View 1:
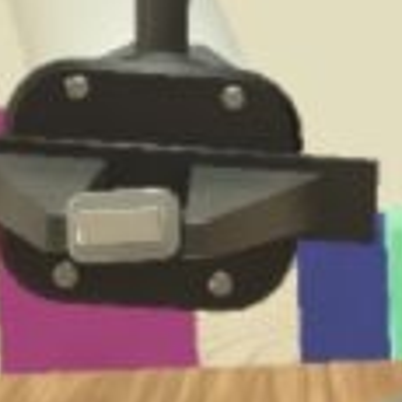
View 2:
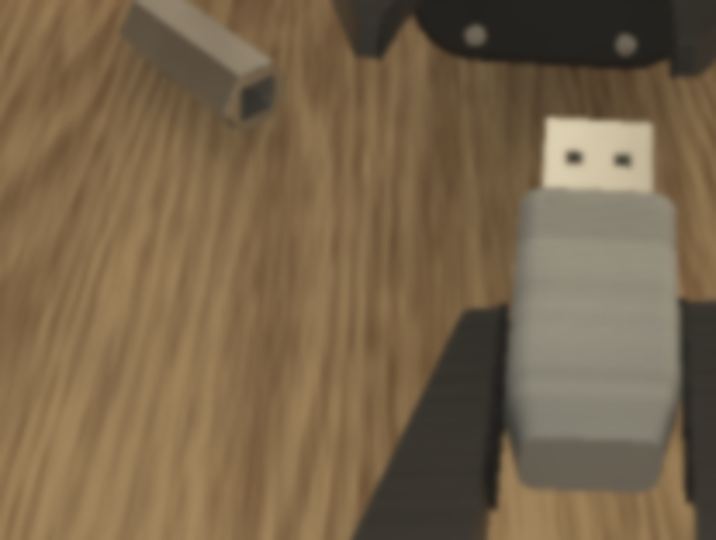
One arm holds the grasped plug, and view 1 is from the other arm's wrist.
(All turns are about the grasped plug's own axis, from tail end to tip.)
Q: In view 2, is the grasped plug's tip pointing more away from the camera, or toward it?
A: Away
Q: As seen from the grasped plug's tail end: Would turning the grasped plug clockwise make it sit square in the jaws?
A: No
